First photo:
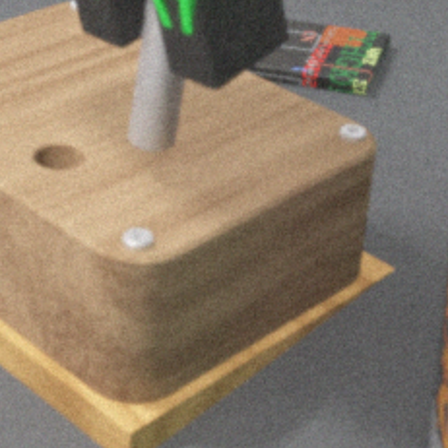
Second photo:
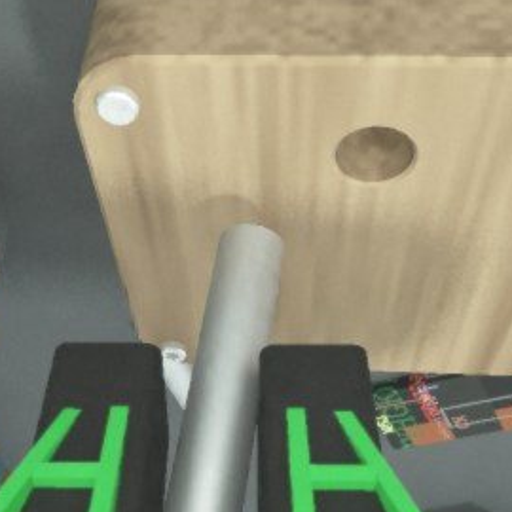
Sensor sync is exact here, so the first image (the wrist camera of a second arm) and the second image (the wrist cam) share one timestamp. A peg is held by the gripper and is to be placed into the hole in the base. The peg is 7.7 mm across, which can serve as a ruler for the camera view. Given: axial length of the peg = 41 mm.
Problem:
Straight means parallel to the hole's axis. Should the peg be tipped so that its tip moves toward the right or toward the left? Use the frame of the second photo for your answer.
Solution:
Its tip should move toward the left.
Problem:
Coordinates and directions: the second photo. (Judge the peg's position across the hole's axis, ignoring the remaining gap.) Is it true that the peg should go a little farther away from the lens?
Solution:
No
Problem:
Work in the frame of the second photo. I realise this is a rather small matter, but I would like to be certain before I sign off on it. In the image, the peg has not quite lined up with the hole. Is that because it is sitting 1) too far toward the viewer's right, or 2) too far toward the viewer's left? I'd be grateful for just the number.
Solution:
2
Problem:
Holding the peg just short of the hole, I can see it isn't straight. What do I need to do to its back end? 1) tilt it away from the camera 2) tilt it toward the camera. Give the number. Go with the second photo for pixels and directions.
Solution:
2
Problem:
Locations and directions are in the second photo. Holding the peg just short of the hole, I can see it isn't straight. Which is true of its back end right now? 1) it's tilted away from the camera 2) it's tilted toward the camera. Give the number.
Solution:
1
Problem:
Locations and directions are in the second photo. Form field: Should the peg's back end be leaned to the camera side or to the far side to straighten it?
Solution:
The back end should be leaned 2° to the camera side.
